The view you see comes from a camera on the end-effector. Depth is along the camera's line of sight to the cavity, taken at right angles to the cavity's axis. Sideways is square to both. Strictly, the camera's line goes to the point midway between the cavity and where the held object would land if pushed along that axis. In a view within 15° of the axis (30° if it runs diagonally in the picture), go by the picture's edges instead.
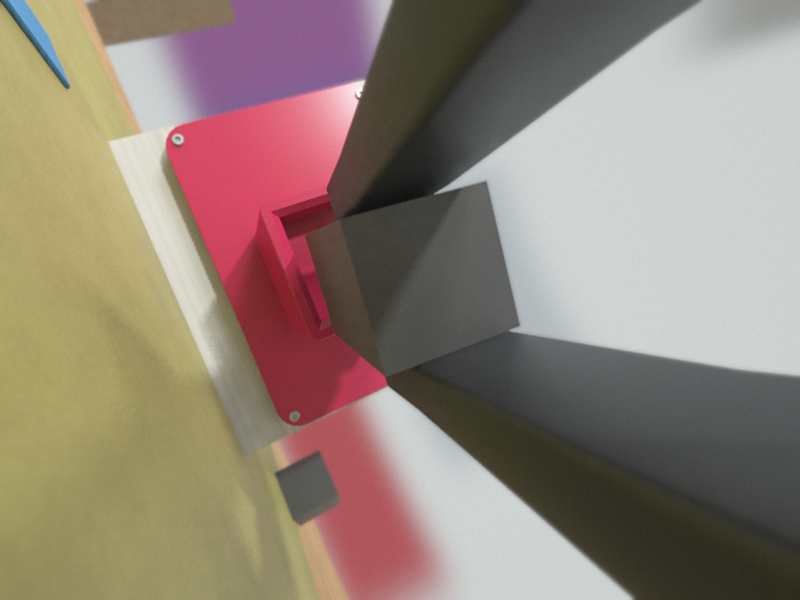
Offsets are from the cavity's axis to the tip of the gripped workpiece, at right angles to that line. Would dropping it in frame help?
No
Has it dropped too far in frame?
Yes
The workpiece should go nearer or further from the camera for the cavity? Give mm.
Nearer, 1 mm.
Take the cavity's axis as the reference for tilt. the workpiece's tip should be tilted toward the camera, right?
yes
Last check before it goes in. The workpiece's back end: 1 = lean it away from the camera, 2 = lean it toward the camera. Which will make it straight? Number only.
1
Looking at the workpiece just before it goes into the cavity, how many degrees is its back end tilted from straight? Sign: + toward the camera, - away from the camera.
+3.2°
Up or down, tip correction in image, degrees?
Down 4.7°
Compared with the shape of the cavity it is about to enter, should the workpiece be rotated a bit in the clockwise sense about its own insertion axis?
No
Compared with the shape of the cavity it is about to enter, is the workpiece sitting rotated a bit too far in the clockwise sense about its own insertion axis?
Yes
